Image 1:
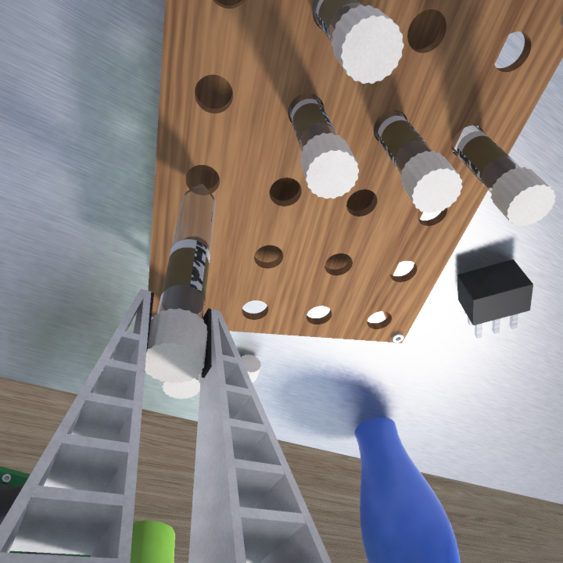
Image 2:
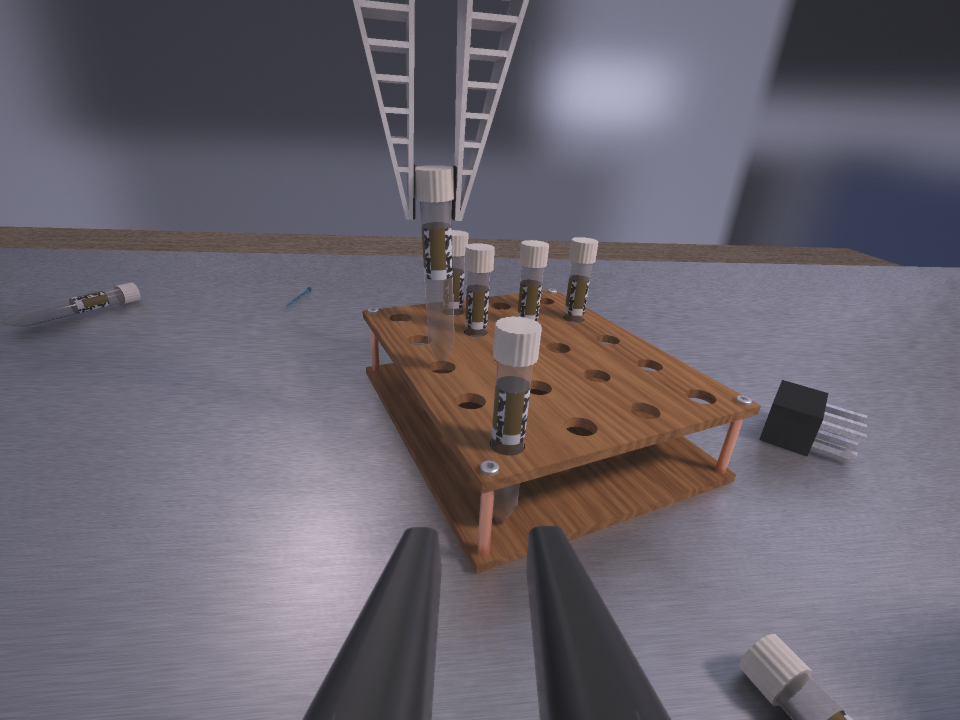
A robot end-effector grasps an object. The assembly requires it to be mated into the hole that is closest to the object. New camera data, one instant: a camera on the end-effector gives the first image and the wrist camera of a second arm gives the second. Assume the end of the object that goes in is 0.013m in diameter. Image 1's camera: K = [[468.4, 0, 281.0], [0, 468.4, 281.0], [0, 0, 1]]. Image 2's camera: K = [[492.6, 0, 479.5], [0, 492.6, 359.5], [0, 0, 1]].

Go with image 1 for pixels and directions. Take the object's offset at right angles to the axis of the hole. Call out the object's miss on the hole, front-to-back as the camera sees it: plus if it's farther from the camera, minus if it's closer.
+1.3 mm

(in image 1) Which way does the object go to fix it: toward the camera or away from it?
Toward the camera, 1.3 mm.

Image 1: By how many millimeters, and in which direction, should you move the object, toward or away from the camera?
1.3 mm toward the camera

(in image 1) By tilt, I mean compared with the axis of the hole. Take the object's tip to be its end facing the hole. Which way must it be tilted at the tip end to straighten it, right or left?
left

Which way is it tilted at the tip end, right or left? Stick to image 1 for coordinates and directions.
right

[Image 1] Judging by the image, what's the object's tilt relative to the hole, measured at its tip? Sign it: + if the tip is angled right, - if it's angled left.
3.8°
